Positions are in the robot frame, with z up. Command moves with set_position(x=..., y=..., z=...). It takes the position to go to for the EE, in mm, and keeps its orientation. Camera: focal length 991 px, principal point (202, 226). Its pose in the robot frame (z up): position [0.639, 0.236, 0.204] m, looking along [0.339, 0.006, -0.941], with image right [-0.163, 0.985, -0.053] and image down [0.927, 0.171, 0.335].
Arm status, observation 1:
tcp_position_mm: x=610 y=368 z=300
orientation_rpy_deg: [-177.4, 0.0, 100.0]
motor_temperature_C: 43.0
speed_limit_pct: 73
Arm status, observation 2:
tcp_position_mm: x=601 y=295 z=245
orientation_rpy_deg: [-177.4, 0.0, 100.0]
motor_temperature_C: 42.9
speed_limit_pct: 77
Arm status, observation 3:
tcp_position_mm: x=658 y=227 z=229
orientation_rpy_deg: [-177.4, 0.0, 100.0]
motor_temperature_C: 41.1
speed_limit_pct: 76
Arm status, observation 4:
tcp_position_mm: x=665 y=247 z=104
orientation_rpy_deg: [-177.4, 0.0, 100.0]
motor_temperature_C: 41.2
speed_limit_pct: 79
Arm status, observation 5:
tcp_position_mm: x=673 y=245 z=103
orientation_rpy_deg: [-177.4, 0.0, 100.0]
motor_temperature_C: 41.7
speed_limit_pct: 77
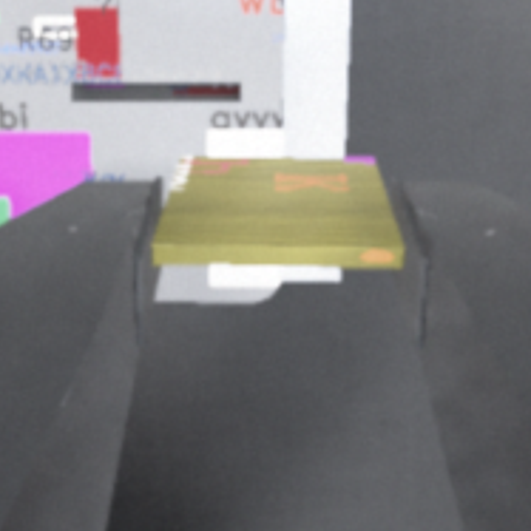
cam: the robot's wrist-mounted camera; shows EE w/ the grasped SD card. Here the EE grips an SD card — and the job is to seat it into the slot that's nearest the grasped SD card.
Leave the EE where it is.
set_position(x=673, y=245, z=103)
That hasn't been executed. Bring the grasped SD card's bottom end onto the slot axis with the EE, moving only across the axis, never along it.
set_position(x=671, y=227, z=103)
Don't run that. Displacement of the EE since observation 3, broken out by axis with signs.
x=15 y=18 z=-126
